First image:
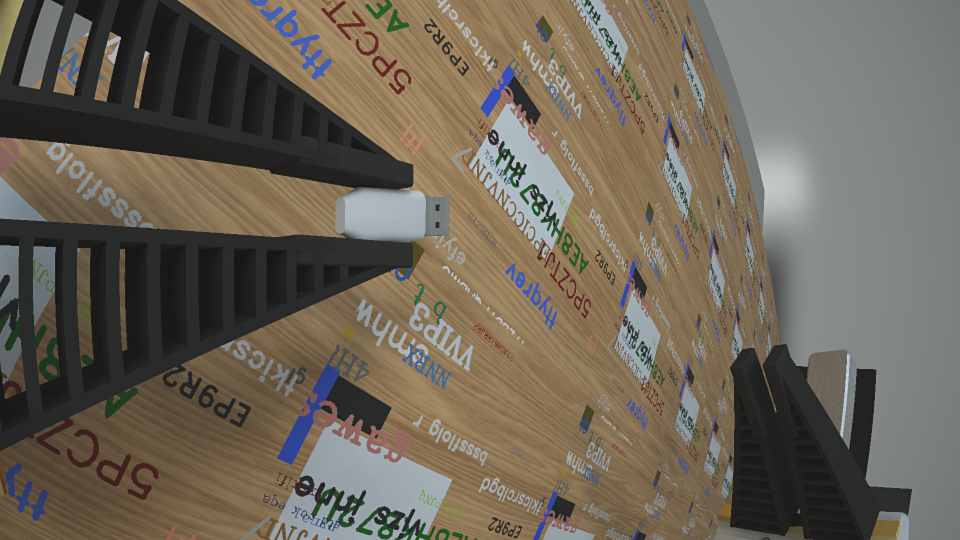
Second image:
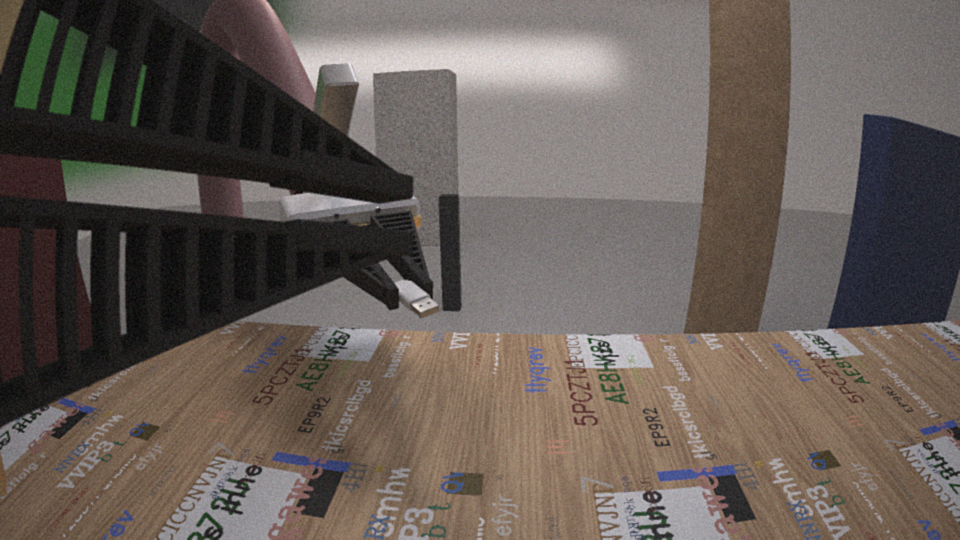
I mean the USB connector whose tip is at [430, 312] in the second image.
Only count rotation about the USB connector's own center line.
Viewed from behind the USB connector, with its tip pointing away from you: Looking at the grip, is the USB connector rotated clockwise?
yes
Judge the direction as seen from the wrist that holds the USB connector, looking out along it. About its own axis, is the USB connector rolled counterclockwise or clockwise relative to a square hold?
clockwise
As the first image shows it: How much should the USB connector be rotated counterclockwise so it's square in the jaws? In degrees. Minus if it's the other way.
+6.2
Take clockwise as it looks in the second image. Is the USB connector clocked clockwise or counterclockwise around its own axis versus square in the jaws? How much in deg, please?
counterclockwise, 6.2°
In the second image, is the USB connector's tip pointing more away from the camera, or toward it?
toward
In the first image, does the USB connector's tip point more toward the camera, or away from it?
away
